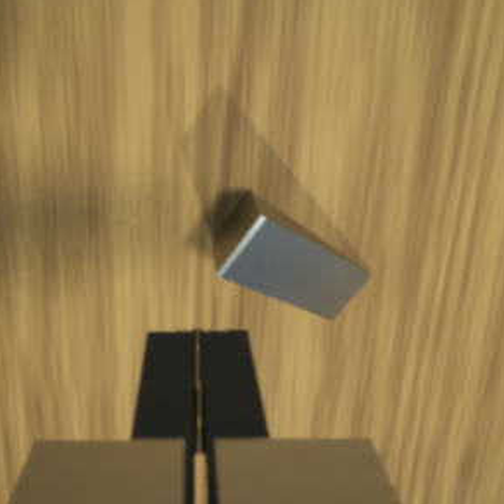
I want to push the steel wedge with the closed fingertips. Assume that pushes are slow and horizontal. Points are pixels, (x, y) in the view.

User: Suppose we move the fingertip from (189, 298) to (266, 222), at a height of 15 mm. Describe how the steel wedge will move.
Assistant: It slides, and turns clockwise by about 45° (seen from above).
